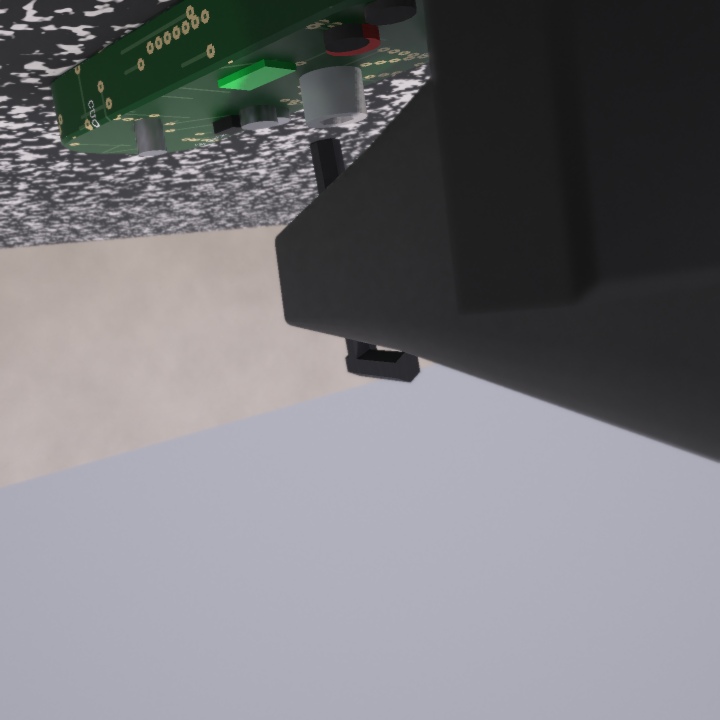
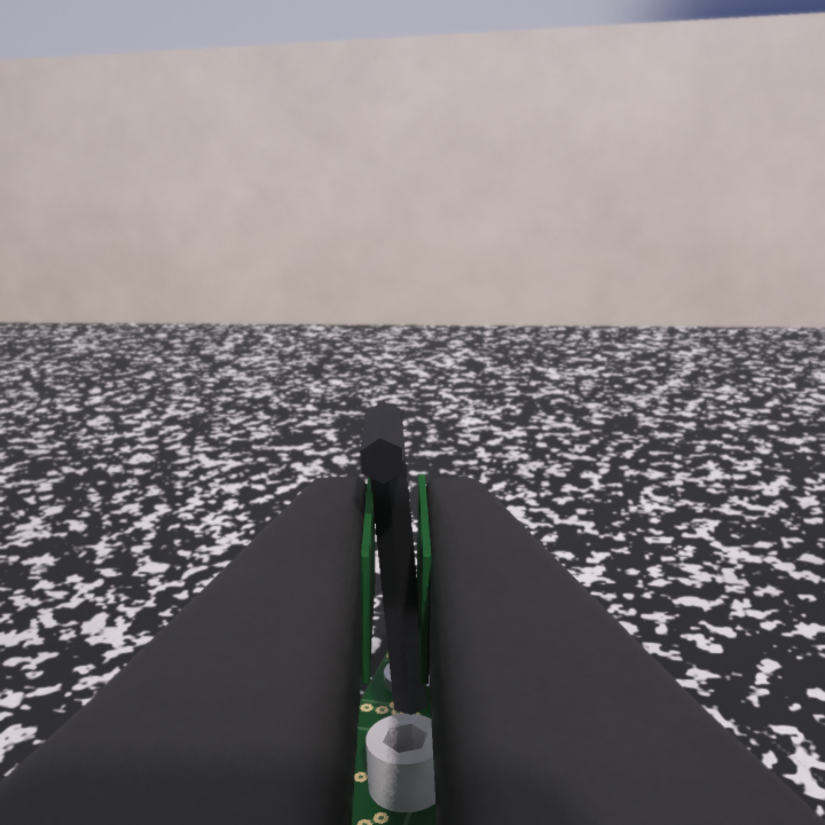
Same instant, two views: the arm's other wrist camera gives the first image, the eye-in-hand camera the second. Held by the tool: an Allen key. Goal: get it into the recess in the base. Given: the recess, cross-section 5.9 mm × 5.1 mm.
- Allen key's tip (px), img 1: (324, 140)
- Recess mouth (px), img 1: (336, 120)
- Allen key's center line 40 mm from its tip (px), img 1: (366, 374)
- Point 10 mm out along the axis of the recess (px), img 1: (345, 182)
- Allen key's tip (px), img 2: (411, 705)
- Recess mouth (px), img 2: (405, 737)
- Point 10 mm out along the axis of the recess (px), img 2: (402, 669)
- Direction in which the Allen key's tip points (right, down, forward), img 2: [0.08, 0.96, 0.26]
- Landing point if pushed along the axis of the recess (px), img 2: (411, 720)
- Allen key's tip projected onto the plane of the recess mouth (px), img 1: (322, 125)
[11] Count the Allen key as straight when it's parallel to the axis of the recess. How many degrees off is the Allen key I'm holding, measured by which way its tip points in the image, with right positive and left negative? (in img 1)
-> -1.8°
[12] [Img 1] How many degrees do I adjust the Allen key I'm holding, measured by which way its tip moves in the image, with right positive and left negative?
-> 1.8°
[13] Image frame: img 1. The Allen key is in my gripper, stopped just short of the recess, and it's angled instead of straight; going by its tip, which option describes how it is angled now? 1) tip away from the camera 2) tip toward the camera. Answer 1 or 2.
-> 2
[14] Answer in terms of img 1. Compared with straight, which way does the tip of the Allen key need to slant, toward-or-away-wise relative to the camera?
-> Away from the camera
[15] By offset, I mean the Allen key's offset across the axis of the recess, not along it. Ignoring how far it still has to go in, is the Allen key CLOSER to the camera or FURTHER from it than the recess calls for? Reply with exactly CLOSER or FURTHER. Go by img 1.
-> FURTHER
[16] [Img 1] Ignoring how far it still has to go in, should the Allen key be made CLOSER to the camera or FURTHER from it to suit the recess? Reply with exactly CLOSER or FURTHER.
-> CLOSER
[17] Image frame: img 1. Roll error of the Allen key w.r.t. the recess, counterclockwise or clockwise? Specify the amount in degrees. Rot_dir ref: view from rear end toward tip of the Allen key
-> Counterclockwise, 16.4°
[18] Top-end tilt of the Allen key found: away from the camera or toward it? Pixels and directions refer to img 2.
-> The top end is tilted 1.7° away from the camera.
